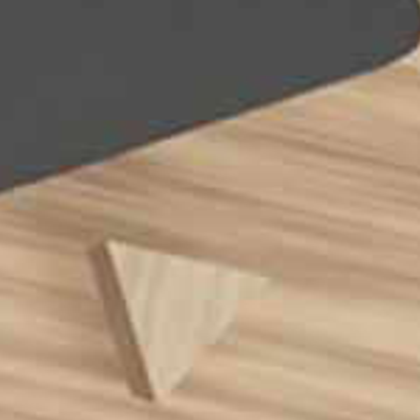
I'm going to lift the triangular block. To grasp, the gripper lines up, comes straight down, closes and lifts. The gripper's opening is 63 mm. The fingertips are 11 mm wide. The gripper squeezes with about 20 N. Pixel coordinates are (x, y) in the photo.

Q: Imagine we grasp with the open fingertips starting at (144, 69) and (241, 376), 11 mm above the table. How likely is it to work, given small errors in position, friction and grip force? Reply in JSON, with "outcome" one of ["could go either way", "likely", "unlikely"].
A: {"outcome": "could go either way"}
